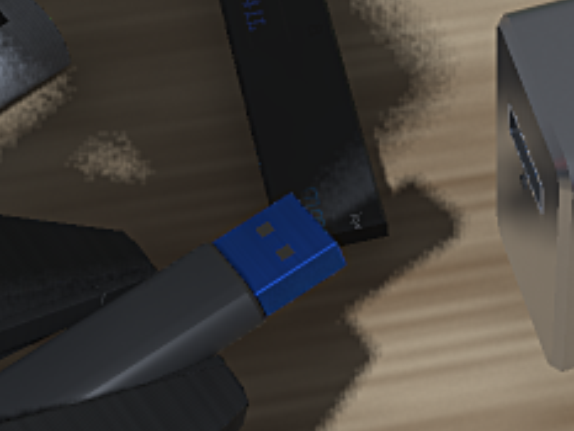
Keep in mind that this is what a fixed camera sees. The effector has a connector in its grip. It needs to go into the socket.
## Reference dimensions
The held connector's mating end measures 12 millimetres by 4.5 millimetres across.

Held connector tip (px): (319, 228)
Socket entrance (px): (525, 158)
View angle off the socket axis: 79.8°
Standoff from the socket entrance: 26.9 mm
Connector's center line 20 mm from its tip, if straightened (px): (160, 270)
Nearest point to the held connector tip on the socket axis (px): (317, 213)
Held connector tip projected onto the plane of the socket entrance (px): (524, 173)
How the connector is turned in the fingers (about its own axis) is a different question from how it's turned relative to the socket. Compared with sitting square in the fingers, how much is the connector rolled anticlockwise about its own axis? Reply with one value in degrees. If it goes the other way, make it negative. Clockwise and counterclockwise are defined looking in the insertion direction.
+15.9
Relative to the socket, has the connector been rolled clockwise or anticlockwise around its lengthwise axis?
Anticlockwise
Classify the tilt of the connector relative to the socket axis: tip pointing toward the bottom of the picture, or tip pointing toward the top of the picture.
Up
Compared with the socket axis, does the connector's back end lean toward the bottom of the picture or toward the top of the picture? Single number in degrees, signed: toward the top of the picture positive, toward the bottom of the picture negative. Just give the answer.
-17.5
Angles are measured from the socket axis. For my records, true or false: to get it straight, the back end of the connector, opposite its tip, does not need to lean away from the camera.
False
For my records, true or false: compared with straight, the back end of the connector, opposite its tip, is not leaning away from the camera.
True
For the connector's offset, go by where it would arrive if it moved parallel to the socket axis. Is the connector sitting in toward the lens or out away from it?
out
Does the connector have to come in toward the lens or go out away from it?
in
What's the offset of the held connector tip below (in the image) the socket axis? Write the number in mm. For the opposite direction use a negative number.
+1.8
